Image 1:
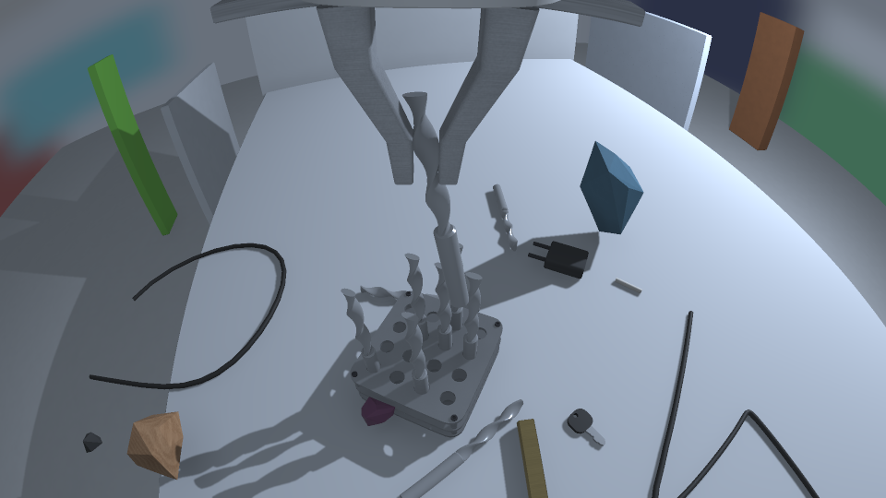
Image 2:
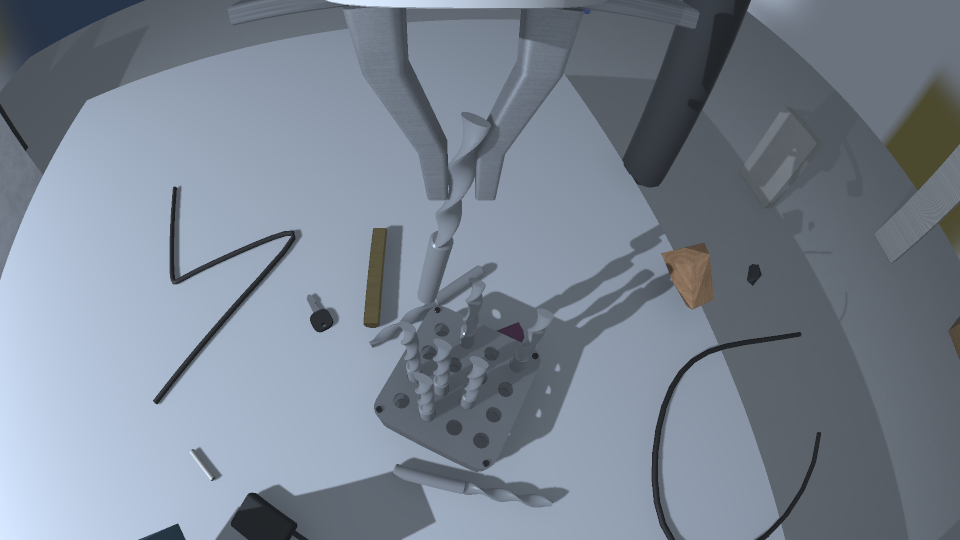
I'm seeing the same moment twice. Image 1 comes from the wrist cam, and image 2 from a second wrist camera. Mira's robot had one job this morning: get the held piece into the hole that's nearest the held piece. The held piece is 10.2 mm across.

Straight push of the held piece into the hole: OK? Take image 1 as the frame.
No. Swing the held piece's back end 8 deg to the right, pivoting on its lower end. Then push it straight in.

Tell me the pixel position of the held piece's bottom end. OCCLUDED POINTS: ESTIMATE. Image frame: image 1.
(459, 301)

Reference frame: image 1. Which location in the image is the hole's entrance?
(459, 375)

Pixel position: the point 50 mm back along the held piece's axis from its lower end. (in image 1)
(444, 231)

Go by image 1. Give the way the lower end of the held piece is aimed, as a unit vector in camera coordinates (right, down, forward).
[0.17, 0.72, 0.68]

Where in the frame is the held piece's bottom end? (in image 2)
(426, 296)

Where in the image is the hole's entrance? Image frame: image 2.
(429, 352)

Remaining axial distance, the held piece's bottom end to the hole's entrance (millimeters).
85.8 mm

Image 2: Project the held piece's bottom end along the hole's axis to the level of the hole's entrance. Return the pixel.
(429, 352)

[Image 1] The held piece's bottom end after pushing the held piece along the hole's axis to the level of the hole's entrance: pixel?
(458, 375)
